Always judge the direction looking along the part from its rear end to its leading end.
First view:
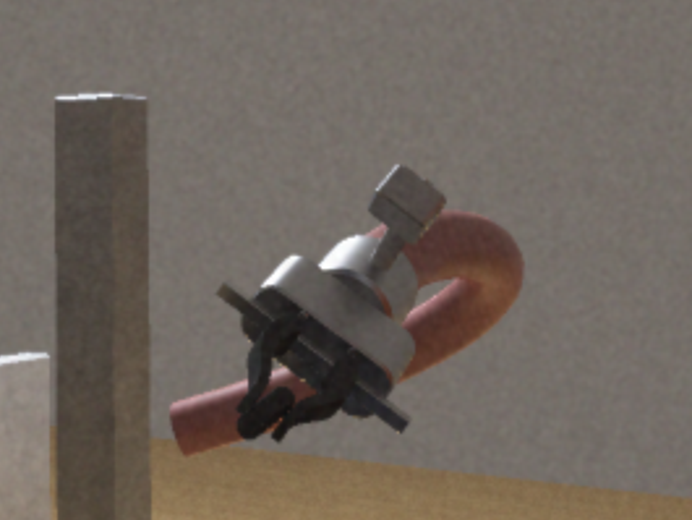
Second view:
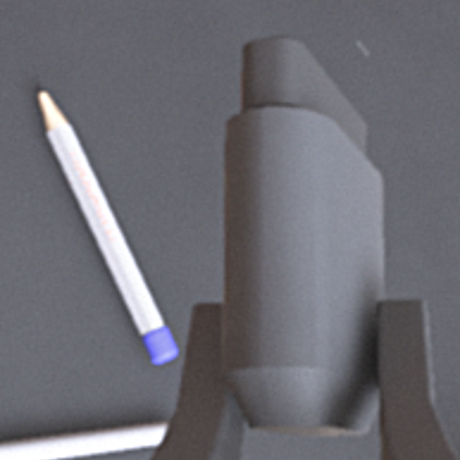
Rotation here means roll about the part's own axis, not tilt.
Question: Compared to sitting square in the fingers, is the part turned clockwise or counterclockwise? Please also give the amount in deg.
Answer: 15 degrees counterclockwise
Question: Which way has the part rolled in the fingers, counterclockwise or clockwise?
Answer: counterclockwise
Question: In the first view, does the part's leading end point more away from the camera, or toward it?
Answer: toward
